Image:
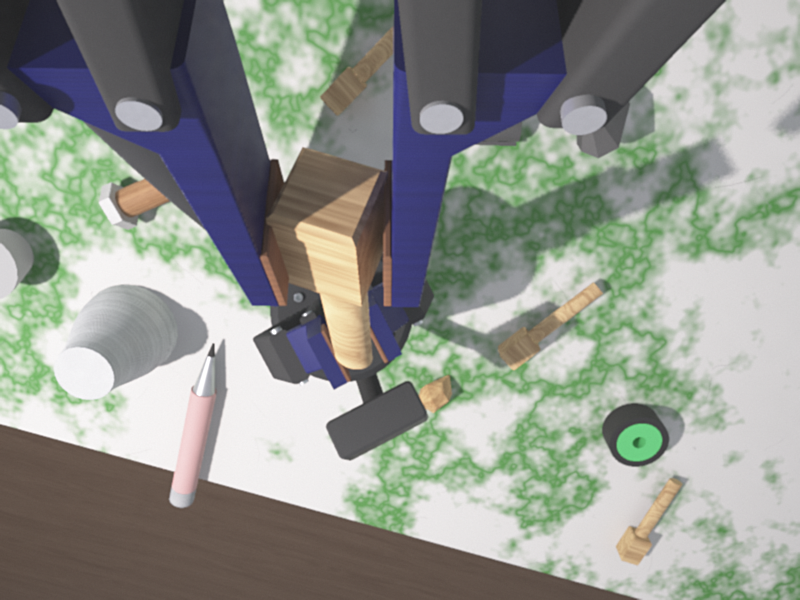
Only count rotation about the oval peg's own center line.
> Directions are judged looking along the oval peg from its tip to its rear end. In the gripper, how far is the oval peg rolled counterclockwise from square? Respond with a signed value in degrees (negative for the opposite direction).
18.9
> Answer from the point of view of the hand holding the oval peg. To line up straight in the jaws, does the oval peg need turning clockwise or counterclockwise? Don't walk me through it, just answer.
Counterclockwise
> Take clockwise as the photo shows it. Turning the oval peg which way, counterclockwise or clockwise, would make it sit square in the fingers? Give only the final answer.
Counterclockwise
